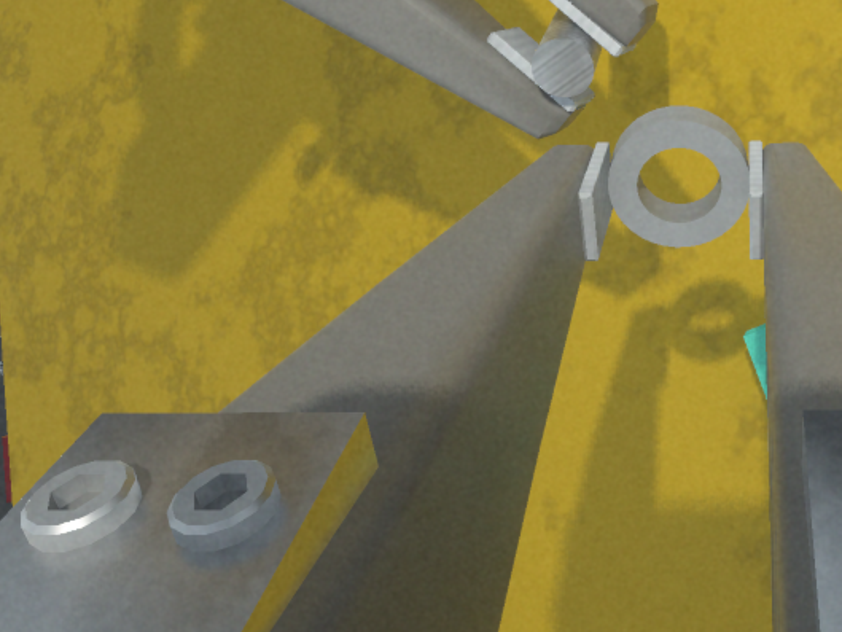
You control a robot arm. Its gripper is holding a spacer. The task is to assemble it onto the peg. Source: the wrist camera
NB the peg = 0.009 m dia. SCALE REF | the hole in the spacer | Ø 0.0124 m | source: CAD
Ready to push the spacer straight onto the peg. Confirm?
No. Shift the spacer 19.8 mm left and 12.0 mm to the near side. Then push it straight on.
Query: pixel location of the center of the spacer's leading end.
(680, 168)
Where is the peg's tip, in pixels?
(562, 68)
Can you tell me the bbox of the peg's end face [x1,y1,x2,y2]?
[531, 38, 594, 97]
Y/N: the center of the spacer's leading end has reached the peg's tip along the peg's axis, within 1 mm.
yes
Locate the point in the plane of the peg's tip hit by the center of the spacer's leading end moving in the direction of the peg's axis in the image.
(680, 167)
